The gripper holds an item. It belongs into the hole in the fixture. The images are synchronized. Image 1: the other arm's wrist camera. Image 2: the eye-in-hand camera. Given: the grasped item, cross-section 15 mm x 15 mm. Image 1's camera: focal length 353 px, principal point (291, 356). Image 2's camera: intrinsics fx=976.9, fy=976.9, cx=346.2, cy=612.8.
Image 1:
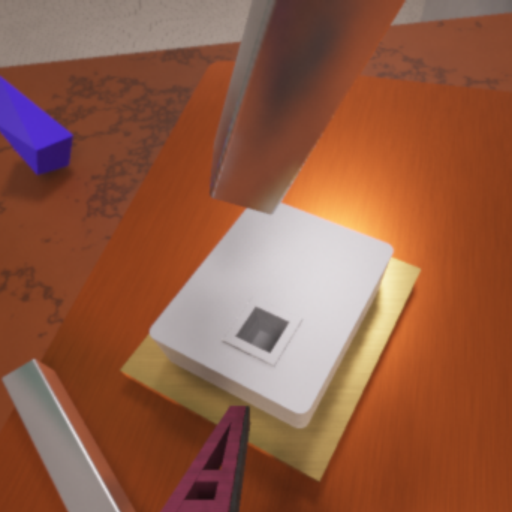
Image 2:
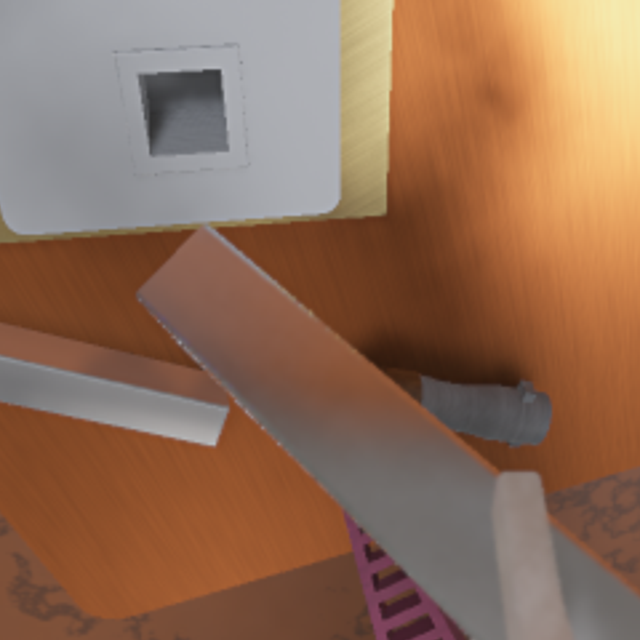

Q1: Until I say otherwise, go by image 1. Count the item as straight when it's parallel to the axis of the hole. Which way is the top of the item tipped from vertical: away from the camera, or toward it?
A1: toward
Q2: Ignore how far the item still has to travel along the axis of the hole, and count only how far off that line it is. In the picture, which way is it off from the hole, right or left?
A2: right
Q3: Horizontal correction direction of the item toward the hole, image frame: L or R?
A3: L
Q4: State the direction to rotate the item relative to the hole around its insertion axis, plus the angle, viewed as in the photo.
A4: clockwise, 29°
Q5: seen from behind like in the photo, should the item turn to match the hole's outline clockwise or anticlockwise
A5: clockwise
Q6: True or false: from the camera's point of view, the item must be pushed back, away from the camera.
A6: False
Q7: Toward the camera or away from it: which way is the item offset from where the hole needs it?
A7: Away
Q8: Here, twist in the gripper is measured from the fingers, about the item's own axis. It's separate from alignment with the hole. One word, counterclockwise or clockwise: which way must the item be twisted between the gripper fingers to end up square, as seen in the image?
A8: clockwise
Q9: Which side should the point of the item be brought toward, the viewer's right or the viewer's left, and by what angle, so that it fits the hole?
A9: The viewer's right, 22°
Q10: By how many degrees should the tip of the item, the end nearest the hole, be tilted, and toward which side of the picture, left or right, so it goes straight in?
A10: 22° to the right
